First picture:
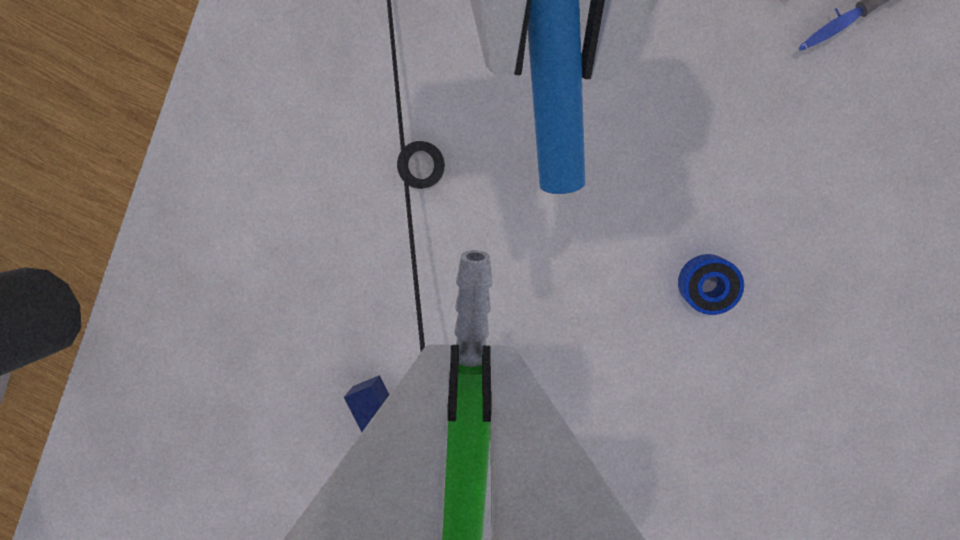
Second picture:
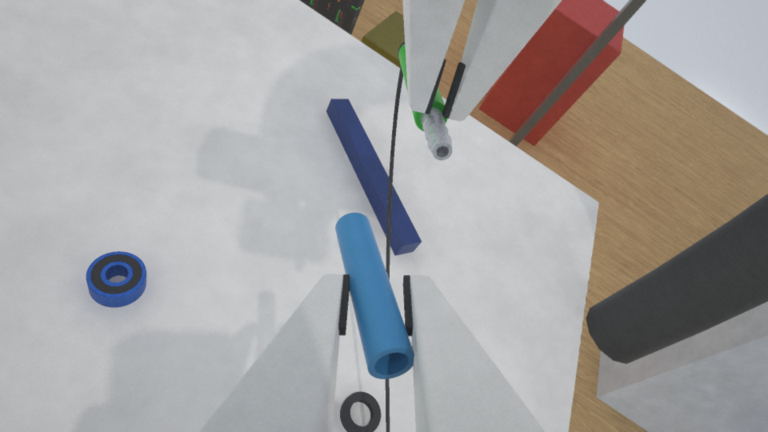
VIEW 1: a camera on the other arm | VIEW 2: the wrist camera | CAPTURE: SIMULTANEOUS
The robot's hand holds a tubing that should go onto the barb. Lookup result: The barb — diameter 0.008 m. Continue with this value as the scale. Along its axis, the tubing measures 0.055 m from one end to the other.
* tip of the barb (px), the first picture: [475, 256]
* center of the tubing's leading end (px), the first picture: [562, 185]
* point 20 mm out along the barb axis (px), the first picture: [480, 165]
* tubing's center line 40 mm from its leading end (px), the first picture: [552, 16]
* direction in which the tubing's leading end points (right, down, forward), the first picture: [0.13, 0.86, 0.50]
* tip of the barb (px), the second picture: [442, 151]
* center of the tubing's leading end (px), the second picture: [352, 226]
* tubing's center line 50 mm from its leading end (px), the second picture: [387, 347]
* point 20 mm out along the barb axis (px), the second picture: [453, 185]
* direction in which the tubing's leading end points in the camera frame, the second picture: [-0.22, -0.58, 0.78]
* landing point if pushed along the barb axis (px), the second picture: [352, 215]
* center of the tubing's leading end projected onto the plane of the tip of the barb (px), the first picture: [559, 207]
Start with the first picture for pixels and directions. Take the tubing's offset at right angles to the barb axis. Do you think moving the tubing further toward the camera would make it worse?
No
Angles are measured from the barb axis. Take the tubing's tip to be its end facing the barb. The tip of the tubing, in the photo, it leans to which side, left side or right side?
right
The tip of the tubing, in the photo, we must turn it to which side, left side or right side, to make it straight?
left
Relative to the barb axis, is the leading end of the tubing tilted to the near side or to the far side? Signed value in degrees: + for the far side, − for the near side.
3
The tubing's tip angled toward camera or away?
away
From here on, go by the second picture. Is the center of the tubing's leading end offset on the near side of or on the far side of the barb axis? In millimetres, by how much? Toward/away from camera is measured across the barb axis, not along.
far side, 20.1 mm
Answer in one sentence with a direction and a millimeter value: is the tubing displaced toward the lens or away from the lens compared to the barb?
It is displaced 20.1 mm away from the lens.
